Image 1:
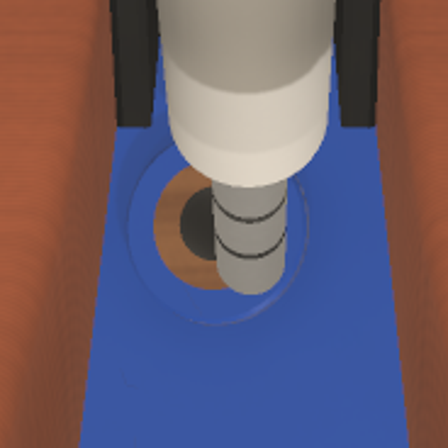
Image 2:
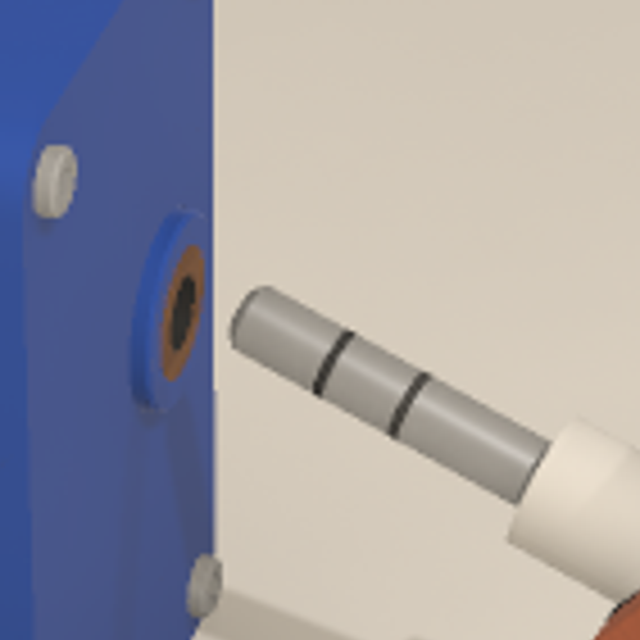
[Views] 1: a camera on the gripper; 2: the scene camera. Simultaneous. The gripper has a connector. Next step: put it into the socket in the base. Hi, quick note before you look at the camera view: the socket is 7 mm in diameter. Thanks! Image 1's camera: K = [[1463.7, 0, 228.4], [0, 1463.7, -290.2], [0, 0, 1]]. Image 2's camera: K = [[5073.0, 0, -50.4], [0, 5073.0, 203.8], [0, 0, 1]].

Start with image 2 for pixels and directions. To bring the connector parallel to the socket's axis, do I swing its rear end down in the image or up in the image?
Up
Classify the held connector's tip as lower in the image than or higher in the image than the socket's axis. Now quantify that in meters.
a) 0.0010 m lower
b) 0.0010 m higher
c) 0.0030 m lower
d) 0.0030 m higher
b
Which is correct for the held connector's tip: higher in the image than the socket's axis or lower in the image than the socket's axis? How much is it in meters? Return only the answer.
Higher, 0.0010 m
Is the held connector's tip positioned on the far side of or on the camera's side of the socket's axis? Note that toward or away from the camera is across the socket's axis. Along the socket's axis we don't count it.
Camera's side
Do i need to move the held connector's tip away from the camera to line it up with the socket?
Yes
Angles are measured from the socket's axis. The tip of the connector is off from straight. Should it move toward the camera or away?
away
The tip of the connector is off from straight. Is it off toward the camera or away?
toward
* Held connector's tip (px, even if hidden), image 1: x=250, y=264
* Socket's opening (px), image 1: x=214, y=223
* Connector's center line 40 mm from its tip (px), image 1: x=247, y=46
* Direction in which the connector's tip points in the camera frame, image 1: [0.02, 0.68, 0.74]
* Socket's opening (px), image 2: x=182, y=312
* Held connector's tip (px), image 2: x=241, y=312
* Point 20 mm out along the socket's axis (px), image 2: x=400, y=353
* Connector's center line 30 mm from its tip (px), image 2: x=543, y=479
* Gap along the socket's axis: 0.0070 m
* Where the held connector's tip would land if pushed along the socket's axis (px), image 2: x=165, y=298
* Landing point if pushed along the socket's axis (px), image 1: x=262, y=271
